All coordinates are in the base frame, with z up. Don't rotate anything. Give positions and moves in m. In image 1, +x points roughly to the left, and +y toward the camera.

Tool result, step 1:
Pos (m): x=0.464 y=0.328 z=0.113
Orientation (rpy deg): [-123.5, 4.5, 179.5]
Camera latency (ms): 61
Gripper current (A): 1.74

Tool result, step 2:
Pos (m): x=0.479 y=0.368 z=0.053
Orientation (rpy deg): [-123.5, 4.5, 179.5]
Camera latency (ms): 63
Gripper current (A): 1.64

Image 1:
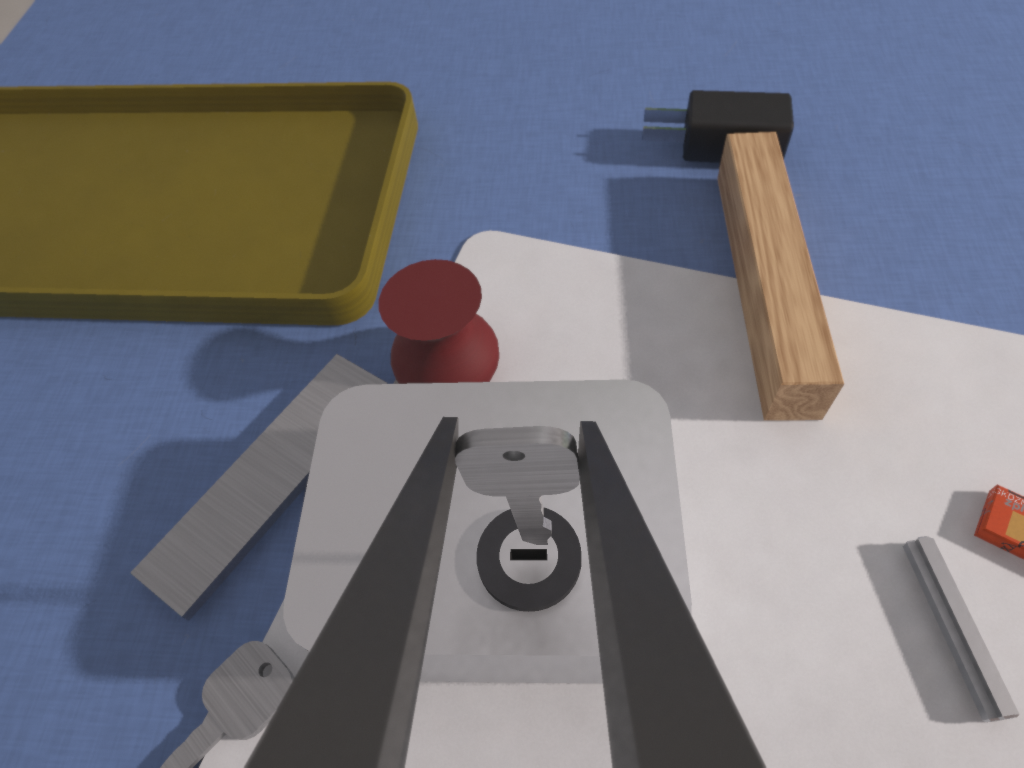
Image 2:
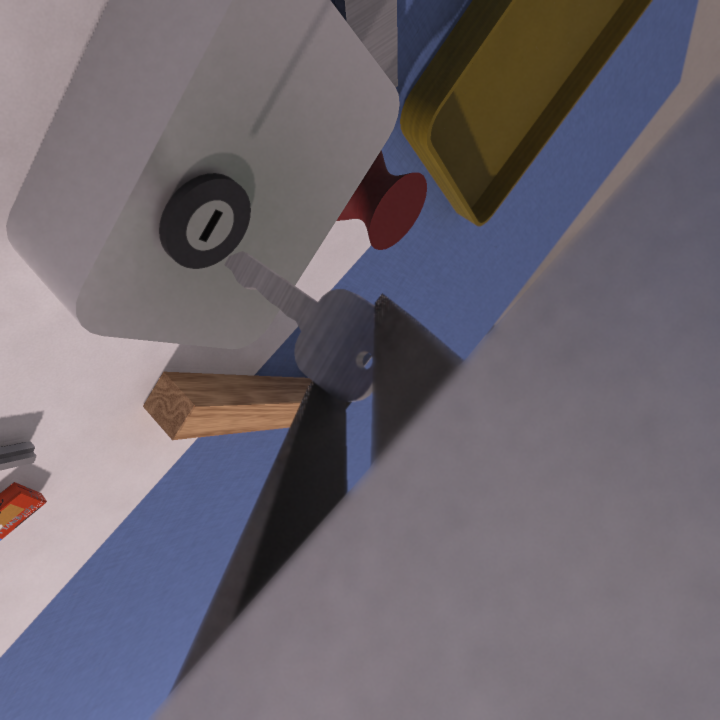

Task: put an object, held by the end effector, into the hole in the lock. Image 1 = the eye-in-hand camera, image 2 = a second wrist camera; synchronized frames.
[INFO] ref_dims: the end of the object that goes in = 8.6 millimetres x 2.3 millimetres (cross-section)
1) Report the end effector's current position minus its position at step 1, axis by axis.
x=0.015 y=0.040 z=-0.060
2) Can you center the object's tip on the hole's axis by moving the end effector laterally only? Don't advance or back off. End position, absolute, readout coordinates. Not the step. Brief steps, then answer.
Now at x=0.479 y=0.368 z=0.053
Move by x=0.004 y=-0.001 z=0.000
x: 0.479 + 0.004 = 0.483
y: 0.368 - 0.001 = 0.367
z: 0.053 + 0.000 = 0.053
Answer: x=0.483 y=0.367 z=0.053
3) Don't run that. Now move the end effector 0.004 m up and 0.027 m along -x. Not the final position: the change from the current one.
x=-0.027 y=0.000 z=0.004
